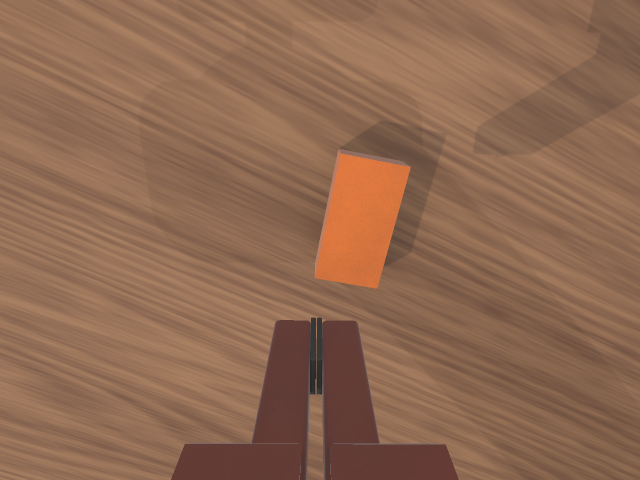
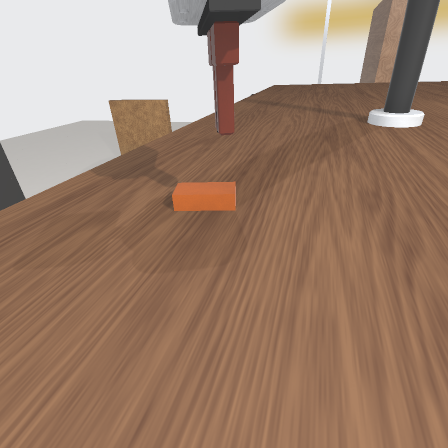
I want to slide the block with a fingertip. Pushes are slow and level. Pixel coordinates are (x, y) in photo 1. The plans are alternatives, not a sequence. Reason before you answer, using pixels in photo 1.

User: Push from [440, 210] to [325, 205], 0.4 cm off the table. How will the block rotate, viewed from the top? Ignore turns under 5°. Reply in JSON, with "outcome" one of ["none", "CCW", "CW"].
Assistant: Center of mass: [358, 220]
Looking along the push, its line passes 0.5 cm right of the center of mass.
Pushing on the right turns it counterclockwise.
Answer: {"outcome": "CCW"}

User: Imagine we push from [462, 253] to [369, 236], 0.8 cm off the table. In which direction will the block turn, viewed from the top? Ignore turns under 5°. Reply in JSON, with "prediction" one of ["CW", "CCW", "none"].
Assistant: Center of mass: [358, 220]
Looking along the push, its line passes 0.6 cm left of the center of mass.
Pushing on the left turns it clockwise.
Answer: {"prediction": "CW"}
